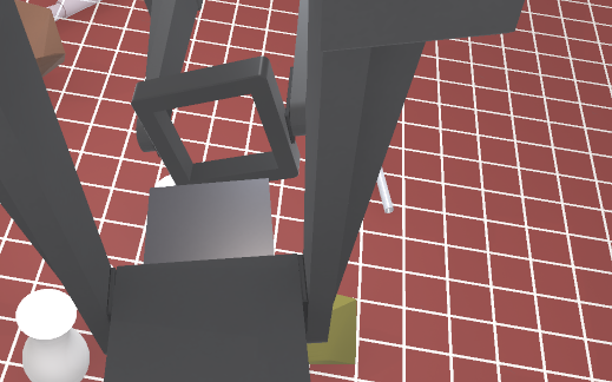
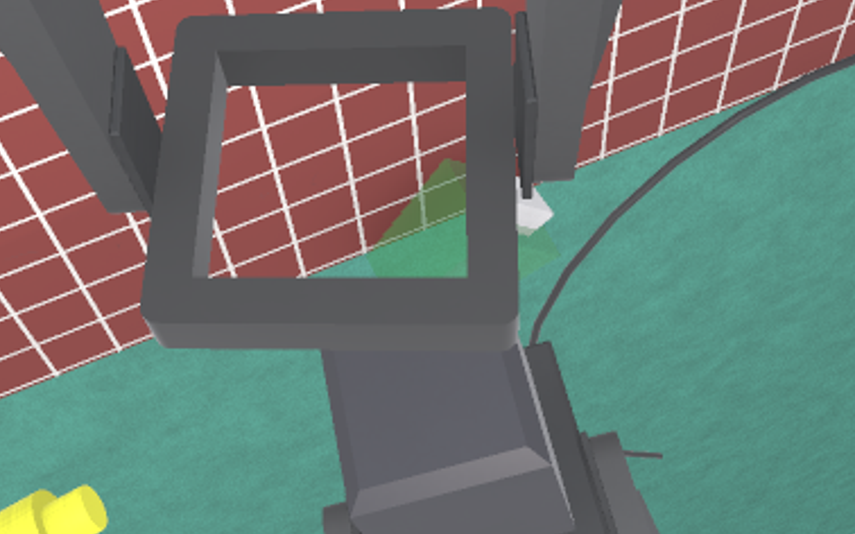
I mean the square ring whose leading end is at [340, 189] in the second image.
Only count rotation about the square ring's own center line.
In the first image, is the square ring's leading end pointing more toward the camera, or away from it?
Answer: Toward

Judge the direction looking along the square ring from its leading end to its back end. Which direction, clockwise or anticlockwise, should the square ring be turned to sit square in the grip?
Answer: Clockwise
